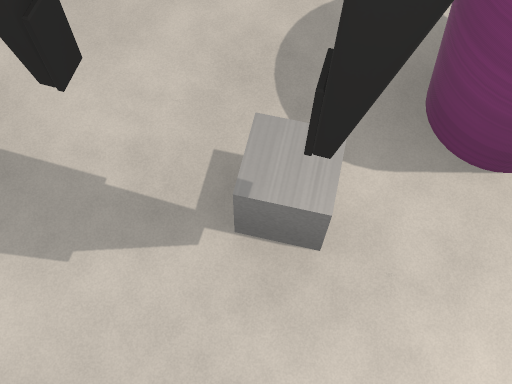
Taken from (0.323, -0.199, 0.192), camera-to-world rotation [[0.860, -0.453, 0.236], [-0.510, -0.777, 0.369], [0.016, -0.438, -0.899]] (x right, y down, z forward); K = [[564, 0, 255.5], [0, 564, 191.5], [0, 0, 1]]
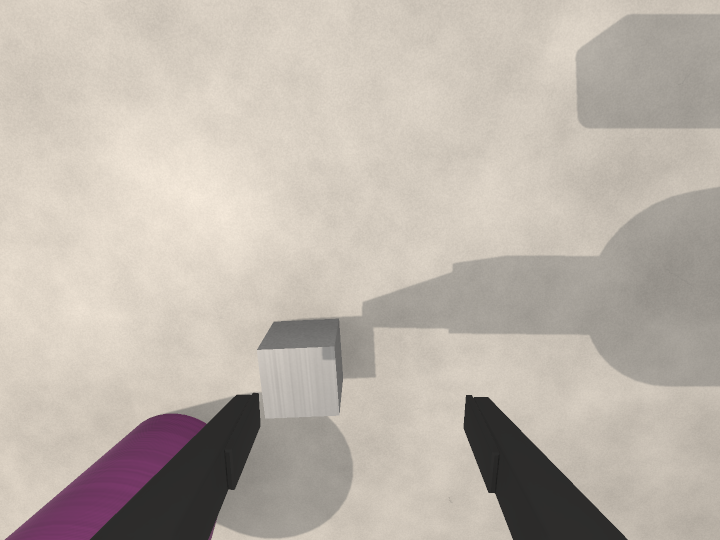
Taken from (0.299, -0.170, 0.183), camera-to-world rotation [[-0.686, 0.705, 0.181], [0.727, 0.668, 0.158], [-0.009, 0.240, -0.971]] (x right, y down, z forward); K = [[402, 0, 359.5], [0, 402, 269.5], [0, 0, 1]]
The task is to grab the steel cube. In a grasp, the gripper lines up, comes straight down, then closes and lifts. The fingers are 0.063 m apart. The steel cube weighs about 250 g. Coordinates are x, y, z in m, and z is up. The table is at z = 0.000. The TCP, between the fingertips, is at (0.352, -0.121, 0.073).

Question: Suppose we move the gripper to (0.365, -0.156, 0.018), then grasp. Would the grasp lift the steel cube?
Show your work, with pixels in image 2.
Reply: Open fingertips: (208, 306) and (353, 307)
Their height above the table: 0.018 m
Way in: clear.
Between the pads: nothing. They close 0.006 m to the side of it.
Answer: No.

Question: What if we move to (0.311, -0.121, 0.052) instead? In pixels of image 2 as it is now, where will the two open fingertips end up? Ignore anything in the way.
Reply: (351, 296) and (536, 298)

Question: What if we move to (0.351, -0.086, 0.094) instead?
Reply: (339, 530) and (573, 533)

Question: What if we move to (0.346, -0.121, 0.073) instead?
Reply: (271, 397) and (477, 399)

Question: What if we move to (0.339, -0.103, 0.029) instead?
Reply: (338, 355) and (490, 357)

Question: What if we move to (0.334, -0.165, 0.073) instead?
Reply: (181, 274) and (403, 276)

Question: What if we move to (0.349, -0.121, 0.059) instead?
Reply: (276, 379) and (460, 381)

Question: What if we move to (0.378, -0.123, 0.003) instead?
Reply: (257, 357) and (386, 358)
